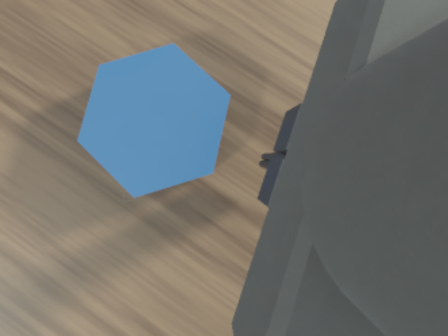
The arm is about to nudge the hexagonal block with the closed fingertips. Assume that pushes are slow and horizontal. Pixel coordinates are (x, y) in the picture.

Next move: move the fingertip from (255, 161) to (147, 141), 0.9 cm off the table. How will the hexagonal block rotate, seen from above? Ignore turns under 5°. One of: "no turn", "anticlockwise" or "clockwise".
clockwise
